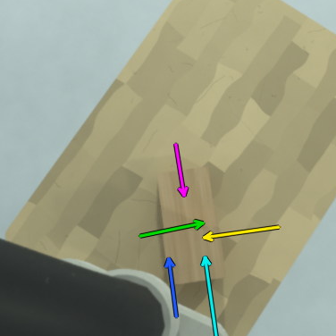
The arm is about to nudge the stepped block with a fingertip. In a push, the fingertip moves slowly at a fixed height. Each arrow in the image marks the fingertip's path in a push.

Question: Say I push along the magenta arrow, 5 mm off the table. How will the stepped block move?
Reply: It slides along with almost no turn.
